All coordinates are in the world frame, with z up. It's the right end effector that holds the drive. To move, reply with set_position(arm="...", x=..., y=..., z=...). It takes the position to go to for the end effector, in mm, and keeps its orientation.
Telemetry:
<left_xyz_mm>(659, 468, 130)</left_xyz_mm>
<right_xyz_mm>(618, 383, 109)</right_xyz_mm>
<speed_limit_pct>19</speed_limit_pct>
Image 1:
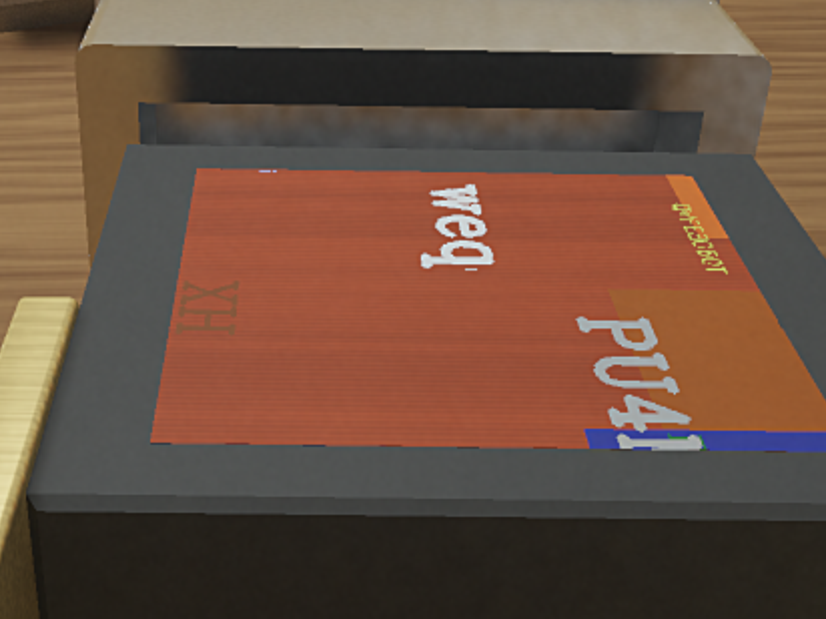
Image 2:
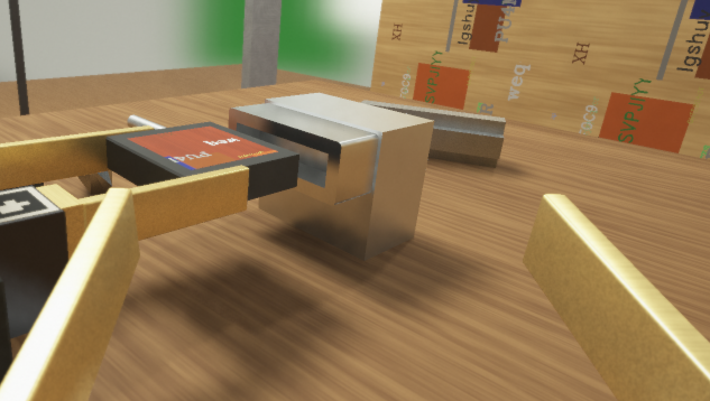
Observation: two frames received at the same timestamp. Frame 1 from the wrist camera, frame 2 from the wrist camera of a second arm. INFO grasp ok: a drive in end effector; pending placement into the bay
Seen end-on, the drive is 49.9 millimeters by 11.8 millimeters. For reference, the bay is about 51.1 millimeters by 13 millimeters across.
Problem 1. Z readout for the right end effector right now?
109 mm

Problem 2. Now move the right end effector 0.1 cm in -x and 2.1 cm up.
set_position(arm="right", x=617, y=383, z=130)
